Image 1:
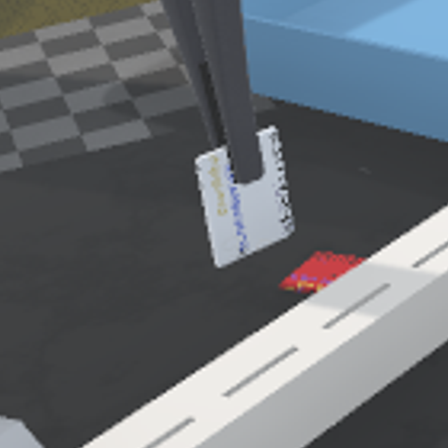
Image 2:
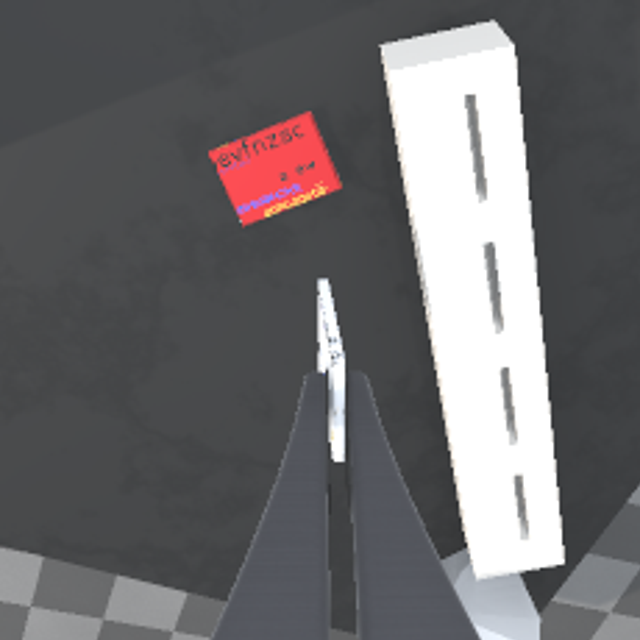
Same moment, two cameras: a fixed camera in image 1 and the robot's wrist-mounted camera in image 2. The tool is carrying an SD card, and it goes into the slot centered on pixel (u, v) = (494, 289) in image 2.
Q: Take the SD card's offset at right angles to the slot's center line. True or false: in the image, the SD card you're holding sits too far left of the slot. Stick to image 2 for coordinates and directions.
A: True

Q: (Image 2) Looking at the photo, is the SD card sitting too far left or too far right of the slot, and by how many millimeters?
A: Too far left, 39 mm

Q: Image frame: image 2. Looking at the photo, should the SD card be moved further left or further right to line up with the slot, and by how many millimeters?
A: Further right, 39 mm

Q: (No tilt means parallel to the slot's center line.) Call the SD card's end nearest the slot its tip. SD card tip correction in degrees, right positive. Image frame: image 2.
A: 3

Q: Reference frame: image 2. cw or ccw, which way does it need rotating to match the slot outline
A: ccw

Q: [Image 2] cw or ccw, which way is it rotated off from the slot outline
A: cw

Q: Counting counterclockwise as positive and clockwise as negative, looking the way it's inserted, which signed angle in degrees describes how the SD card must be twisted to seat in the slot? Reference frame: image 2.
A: 11°
